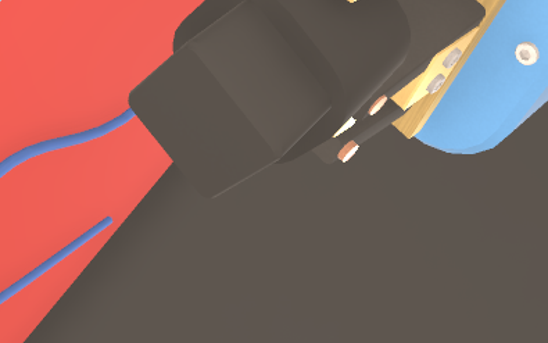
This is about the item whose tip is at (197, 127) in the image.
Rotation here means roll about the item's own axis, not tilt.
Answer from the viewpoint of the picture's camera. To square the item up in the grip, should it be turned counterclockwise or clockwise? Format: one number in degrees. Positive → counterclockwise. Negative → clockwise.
+22
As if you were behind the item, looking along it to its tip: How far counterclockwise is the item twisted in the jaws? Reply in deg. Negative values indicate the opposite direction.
+22
